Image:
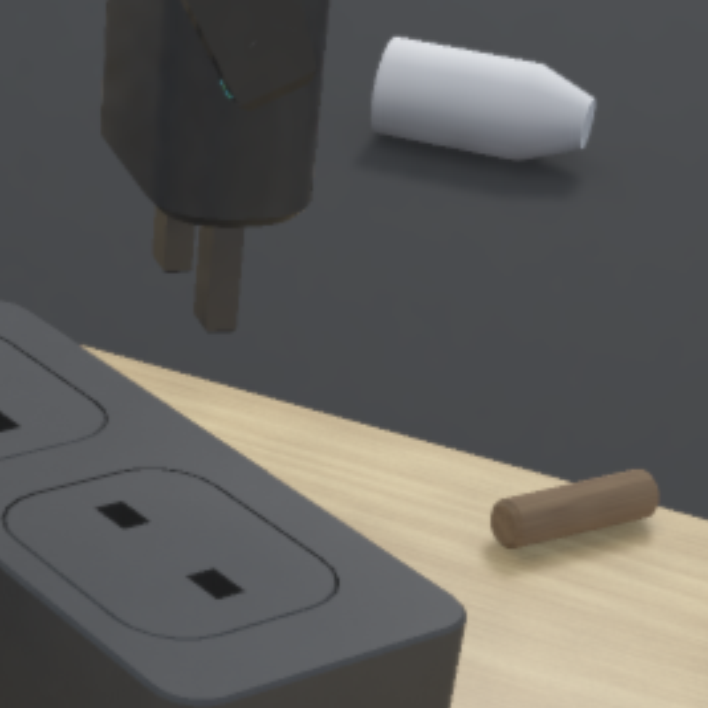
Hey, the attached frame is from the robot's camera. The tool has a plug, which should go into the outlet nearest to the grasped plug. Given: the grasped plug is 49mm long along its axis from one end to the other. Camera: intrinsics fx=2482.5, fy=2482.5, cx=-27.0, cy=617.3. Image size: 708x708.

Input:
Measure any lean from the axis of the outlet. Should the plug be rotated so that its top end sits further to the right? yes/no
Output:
yes
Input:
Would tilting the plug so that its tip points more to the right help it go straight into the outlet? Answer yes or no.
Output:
no
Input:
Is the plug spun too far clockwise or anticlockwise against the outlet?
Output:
clockwise
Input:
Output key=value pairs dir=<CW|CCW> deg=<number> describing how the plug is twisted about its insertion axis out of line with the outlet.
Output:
dir=CW deg=22
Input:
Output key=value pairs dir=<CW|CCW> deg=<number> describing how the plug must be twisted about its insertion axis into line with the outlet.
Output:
dir=CCW deg=22
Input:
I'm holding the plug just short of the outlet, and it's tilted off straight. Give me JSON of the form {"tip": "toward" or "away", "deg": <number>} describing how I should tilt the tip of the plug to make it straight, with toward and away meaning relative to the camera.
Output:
{"tip": "away", "deg": 2}
